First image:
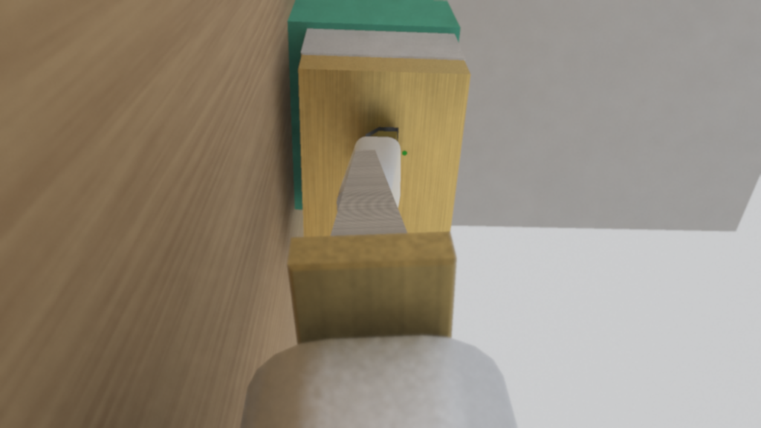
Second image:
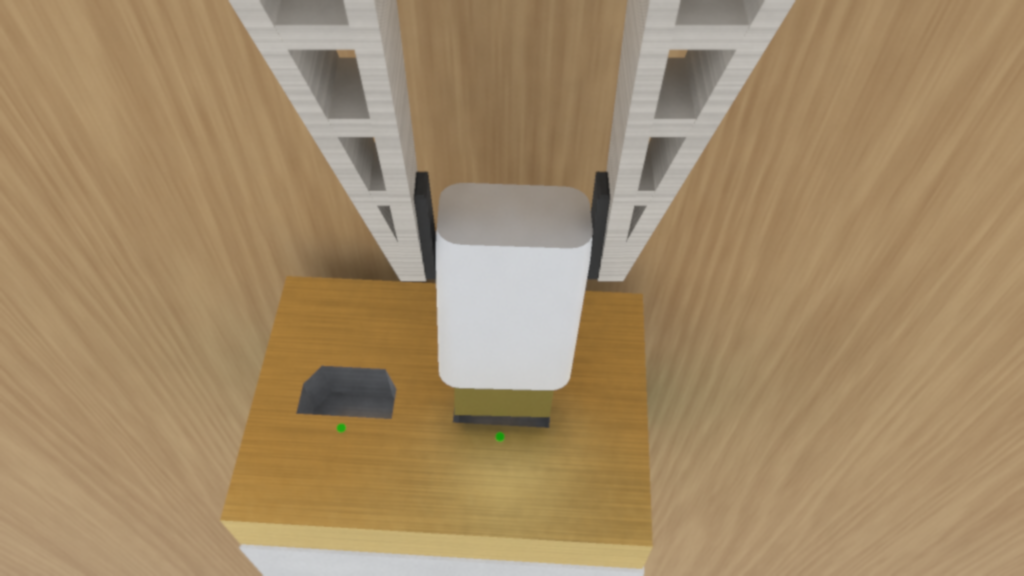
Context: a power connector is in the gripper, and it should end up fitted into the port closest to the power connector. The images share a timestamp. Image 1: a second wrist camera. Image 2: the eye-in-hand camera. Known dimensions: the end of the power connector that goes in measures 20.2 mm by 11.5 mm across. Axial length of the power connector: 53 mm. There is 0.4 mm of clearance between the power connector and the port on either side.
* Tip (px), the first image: [381, 156]
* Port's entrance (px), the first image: [381, 152]
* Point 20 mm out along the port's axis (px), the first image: [382, 178]
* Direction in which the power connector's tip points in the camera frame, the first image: [0.11, -0.50, 0.86]
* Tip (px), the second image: [502, 394]
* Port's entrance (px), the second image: [502, 399]
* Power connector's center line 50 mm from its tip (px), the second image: [514, 225]
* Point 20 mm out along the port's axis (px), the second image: [502, 353]
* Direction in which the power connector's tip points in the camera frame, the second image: [-0.05, 0.68, 0.73]
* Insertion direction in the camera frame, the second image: [0.00, 0.57, 0.82]
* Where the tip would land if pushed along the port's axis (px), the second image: [502, 400]
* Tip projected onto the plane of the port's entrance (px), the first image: [381, 152]
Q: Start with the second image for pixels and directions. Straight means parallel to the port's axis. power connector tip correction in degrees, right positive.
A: 3
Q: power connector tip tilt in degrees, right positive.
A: -3
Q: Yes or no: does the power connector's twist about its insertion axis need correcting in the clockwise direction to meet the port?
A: Yes
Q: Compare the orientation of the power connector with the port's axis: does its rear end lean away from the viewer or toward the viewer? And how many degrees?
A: Away, 8°
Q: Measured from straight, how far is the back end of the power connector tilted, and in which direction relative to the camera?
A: 8°, away from the camera
